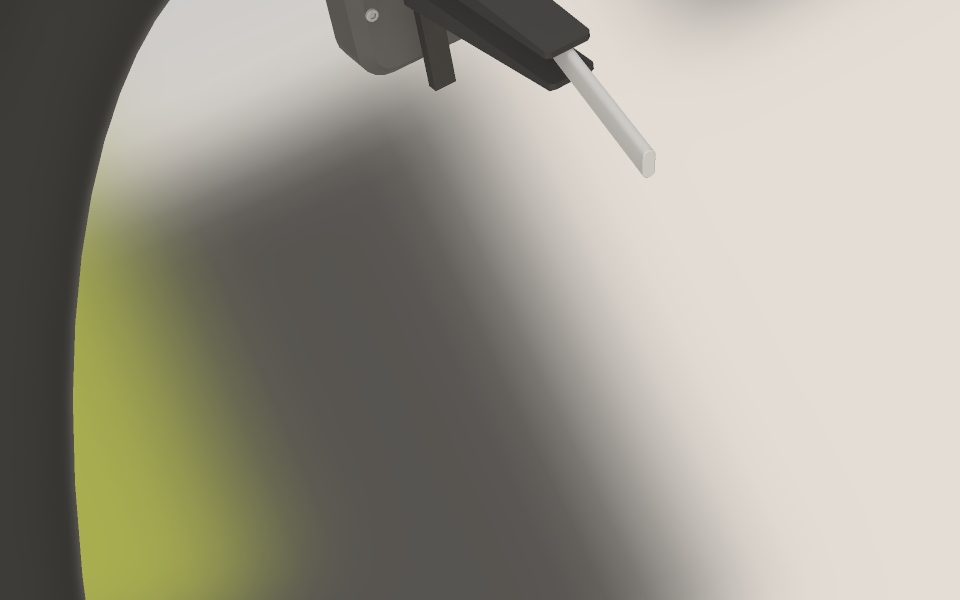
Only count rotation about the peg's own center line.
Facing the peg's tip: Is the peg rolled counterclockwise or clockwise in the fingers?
clockwise

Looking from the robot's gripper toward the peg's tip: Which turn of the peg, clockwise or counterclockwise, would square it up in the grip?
clockwise
